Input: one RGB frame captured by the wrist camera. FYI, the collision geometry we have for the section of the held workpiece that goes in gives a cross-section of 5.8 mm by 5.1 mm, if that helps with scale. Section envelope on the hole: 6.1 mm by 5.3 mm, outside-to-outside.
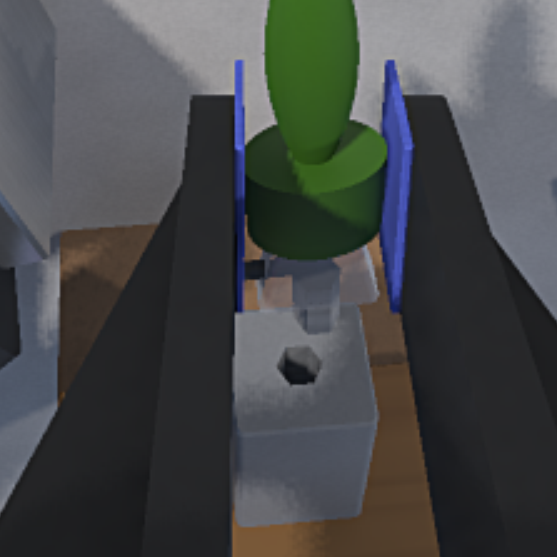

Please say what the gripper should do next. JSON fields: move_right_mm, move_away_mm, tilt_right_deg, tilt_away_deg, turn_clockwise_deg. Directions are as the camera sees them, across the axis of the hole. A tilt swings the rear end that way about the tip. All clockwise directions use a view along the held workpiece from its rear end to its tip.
{"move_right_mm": -1.7, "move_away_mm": -2.6, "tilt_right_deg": 3, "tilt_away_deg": 2, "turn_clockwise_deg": 0}
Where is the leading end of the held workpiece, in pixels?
(316, 316)
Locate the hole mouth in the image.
(299, 365)
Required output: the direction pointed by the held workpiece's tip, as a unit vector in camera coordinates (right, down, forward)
[0.06, 0.68, 0.73]
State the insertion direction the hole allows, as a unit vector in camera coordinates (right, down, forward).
[0.00, 0.70, 0.72]
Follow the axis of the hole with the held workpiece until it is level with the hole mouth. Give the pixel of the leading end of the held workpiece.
(313, 348)
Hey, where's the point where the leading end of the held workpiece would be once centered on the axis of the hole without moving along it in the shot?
(301, 333)
